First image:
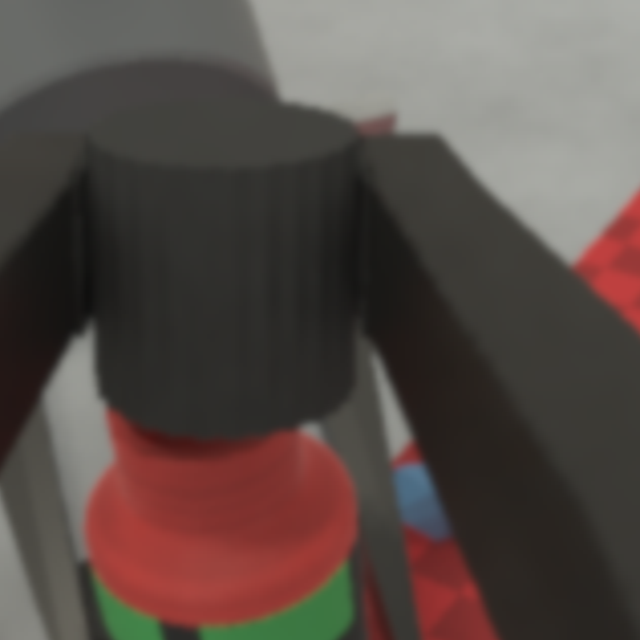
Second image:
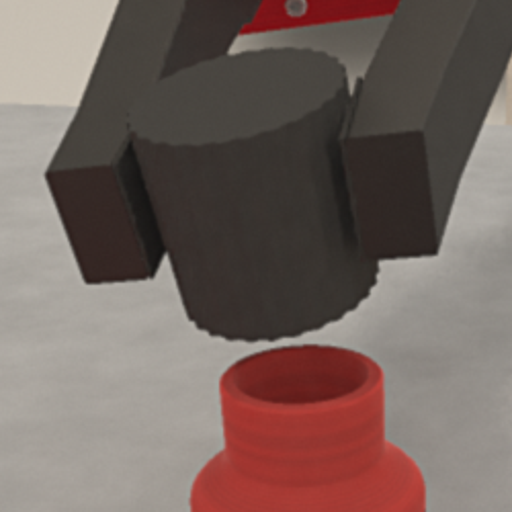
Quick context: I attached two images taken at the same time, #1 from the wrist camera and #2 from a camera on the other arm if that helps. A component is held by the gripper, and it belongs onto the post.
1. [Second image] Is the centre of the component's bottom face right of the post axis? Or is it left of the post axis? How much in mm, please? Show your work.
Bottom at (280, 283), post at (301, 375)
Gap along the axis ≈ 10.0 mm
Pushed straight on, it lands at (284, 347)
Its miss has a component of 14.9 px left
Scale that way ≈ 6.85 px/mm
Offset = 14.9 / 6.85 = 2.2 mm
Answer: 2.2 mm left

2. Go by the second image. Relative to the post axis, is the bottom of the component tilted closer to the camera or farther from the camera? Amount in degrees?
12° farther

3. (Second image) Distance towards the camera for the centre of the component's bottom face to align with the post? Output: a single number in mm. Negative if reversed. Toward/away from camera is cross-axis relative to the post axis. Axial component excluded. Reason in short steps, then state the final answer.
The second image: bottom at (280, 283), post at (301, 375)
The first image: bottom at (225, 381), post at (200, 399)
Let g be the gap along the axis, d the offset away from the second image's camera, and s the offset to the right in the second image
s ≈ -2.2 mm
In the second image it looks 13.4 mm out along the axis: 0.91 g + 0.41 d = 13.4
In the first image it looks 1.5 mm out along the axis: 0.78 g - 0.62 d - 0.05 s = 1.5
Solving: g = 10.0 mm, d = 10.4 mm
Answer: 10.4

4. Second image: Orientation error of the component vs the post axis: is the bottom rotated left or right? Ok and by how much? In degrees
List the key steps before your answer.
Bottom at (280, 283)
20 mm back along its center line: (250, 157)
If it were straight, that would be at (272, 144)
The difference has a component of 21.8 px left
At about 7.39 px/mm, that's 21.8 / 7.39 = 2.9 mm
Its rear end leans asin(2.9 / 20) = 8° that way, so its bottom points right
Answer: 8° right
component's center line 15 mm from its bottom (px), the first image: (223, 254)
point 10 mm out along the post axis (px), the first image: (189, 333)
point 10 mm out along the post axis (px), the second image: (297, 308)
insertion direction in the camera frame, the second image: [0.05, 0.88, 0.47]
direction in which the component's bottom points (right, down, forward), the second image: [0.19, 0.75, 0.64]
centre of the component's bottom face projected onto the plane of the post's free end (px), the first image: (235, 448)
